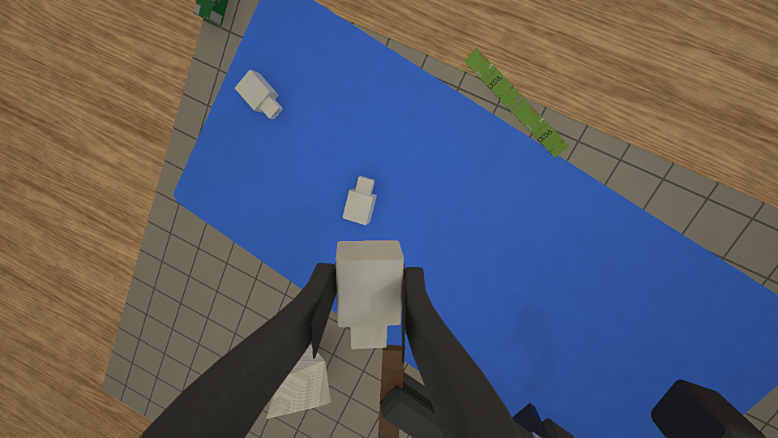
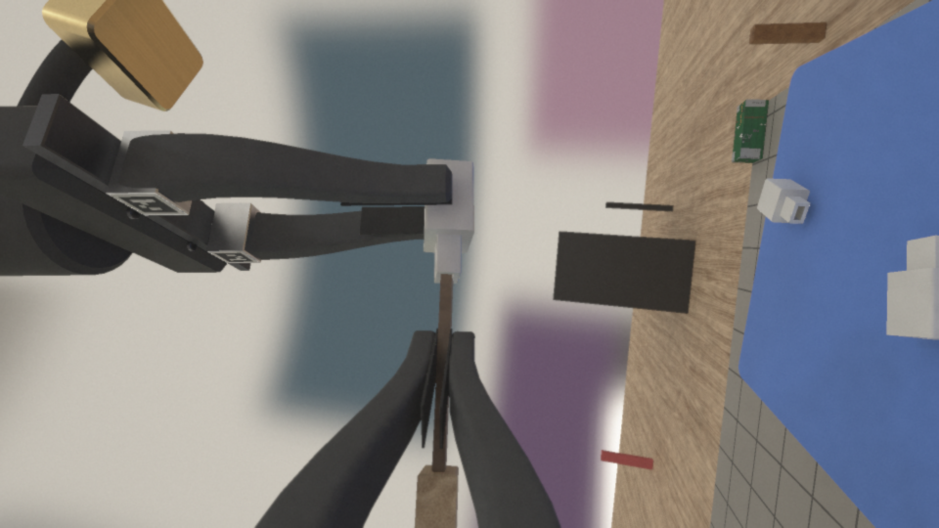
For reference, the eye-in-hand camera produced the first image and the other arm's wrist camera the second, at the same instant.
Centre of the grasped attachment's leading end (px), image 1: (368, 341)
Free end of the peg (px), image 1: (393, 347)
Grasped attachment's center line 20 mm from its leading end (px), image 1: (368, 302)
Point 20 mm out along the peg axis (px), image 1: (396, 309)
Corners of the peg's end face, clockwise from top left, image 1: (382, 344), (405, 345), (405, 351), (382, 350)
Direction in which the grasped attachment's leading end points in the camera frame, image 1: [-0.03, 0.94, 0.34]
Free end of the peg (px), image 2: (447, 277)
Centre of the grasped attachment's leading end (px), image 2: (447, 278)
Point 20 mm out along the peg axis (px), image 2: (449, 226)
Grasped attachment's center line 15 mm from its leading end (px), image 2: (447, 242)
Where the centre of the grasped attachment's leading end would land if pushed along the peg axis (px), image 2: (446, 285)
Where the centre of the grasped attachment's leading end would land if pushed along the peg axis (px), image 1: (368, 347)
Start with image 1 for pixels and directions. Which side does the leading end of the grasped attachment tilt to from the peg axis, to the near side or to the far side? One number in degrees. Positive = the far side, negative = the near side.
2
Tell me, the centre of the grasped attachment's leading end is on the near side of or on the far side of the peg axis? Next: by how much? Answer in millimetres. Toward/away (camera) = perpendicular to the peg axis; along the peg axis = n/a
1 mm to the near side
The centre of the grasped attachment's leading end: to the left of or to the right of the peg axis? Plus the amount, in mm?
12 mm left
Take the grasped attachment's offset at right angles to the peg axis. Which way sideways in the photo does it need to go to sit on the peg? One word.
right
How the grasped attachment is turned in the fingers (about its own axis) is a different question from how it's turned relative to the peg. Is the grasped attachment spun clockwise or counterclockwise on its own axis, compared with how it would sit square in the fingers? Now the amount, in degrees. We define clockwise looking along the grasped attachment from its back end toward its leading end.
8° counterclockwise
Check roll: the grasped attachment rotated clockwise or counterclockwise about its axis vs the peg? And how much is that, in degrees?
8° counterclockwise
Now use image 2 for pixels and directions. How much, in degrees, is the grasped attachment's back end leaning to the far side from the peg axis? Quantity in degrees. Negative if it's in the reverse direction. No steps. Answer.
1
